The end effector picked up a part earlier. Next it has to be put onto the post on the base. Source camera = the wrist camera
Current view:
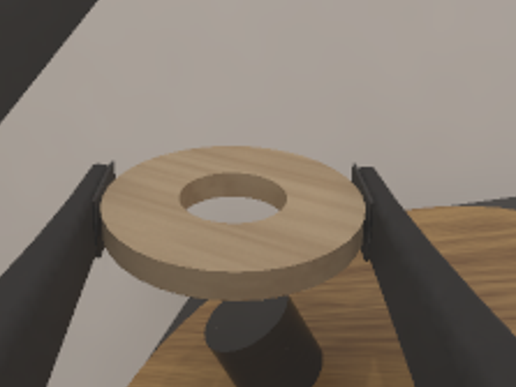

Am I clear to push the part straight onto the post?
Not yet. Swing the part's back end 27 degrees left and 10 degrees farther from the camera, pivoting on its leading end. Move the part 8 mm left and 3 mm farther from the camera. Then push it straight on.
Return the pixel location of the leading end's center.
(232,221)
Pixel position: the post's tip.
(245,314)
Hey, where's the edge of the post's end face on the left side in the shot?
(205,341)
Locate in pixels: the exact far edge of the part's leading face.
(205,169)
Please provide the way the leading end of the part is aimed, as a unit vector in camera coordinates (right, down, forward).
[-0.01, 0.94, 0.33]
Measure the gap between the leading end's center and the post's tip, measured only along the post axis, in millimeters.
22 mm
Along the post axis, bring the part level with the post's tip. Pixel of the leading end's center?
(280,300)
